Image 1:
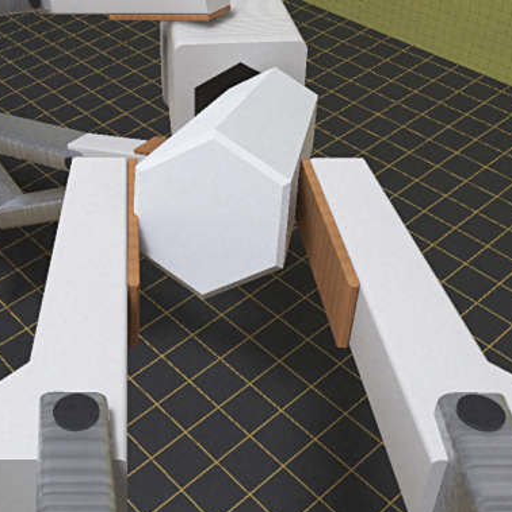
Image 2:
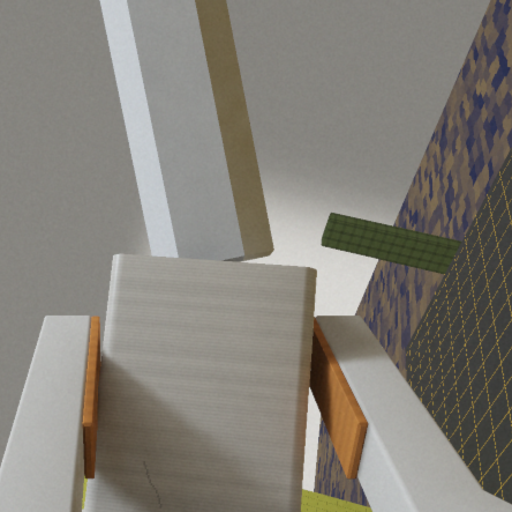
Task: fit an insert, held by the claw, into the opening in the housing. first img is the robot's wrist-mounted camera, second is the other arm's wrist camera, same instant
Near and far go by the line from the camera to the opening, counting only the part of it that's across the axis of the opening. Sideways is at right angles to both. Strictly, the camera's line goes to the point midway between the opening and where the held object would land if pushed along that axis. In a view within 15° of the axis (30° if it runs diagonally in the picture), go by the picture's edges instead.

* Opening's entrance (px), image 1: (238, 109)
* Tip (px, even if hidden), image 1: (271, 116)
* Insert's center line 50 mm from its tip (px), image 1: (247, 155)
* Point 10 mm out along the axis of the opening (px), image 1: (243, 126)
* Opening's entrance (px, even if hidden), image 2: (213, 282)
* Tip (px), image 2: (215, 267)
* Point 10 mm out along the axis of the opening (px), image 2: (218, 233)
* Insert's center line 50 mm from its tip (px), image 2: (167, 26)
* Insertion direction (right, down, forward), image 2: [-0.11, 0.98, -0.15]
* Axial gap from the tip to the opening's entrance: 5 mm
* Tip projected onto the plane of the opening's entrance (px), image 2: (213, 290)
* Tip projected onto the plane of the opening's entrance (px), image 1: (268, 108)
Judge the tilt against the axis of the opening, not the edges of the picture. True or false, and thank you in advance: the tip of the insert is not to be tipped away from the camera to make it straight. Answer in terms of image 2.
True
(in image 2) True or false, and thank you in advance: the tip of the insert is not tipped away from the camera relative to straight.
False
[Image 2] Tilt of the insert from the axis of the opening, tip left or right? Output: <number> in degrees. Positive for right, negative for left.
16
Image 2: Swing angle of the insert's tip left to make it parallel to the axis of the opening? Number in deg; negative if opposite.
16
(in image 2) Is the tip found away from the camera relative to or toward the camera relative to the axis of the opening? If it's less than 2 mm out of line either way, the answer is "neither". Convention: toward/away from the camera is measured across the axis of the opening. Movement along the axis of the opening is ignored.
Away
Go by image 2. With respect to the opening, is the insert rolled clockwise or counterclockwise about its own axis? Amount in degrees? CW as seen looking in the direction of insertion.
Clockwise, 2°
